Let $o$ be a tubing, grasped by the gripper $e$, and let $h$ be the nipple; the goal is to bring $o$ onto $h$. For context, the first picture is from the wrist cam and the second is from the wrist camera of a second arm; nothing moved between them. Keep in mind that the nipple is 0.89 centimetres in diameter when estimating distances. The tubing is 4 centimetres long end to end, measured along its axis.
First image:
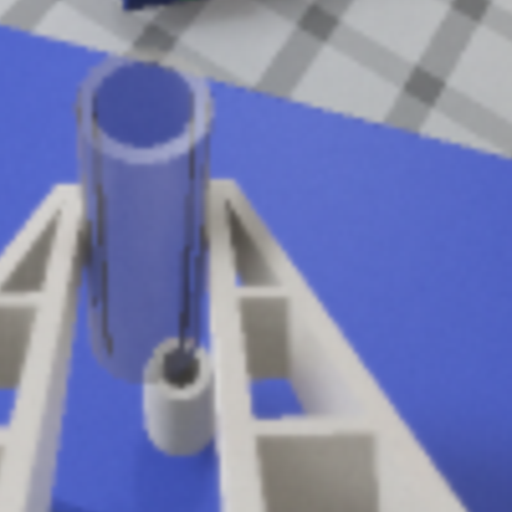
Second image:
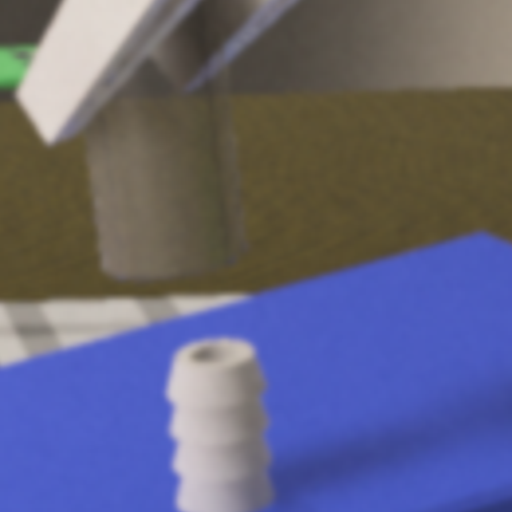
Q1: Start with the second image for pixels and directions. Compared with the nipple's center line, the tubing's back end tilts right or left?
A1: Left
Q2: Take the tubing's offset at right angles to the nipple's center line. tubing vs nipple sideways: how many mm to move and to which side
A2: 3 mm, right
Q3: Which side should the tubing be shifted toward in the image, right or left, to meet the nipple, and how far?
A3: Right, 3 mm
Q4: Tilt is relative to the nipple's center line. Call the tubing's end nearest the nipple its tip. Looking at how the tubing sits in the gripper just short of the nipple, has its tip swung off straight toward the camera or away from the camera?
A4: Its tip has swung 4.1° toward the camera.
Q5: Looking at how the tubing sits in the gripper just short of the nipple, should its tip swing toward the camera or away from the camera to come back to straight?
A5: Its tip should swing 4.1° away from the camera.
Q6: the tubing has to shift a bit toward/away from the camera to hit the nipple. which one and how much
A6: away, 3 mm
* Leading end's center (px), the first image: (145, 329)
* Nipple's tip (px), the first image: (180, 367)
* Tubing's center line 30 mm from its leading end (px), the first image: (144, 167)
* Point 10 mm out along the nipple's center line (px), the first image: (180, 330)
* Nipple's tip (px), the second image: (214, 353)
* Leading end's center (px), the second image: (174, 260)
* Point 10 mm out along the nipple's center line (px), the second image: (206, 248)
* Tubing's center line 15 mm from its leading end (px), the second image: (153, 90)
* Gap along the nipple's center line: 10 mm
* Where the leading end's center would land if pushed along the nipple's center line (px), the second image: (183, 367)
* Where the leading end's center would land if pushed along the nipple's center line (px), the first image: (147, 367)
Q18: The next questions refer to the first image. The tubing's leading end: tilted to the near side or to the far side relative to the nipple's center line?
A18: Near side
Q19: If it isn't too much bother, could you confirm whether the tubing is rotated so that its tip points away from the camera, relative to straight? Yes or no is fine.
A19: No
